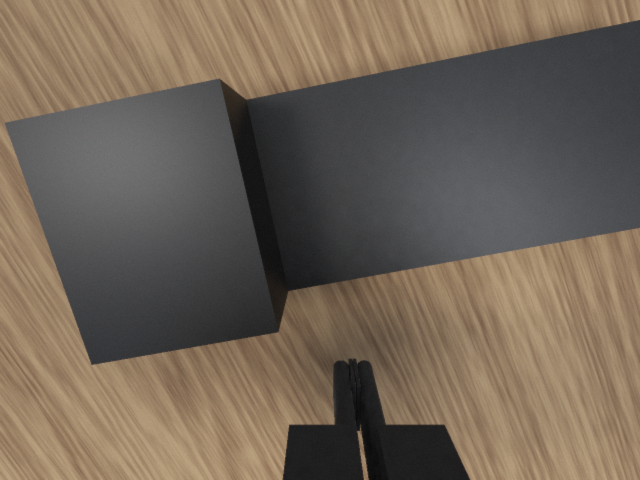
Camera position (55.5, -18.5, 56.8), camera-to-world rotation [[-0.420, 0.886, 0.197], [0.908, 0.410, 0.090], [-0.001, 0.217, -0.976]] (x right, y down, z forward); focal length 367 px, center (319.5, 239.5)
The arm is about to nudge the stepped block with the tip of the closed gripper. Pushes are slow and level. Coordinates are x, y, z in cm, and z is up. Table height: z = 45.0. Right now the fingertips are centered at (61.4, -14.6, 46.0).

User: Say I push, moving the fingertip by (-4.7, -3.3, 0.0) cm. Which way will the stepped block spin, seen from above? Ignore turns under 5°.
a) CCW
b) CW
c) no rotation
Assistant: c

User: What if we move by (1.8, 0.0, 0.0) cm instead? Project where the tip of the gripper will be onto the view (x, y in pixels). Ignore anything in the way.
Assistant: (328, 421)

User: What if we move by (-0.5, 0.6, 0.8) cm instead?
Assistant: (378, 387)
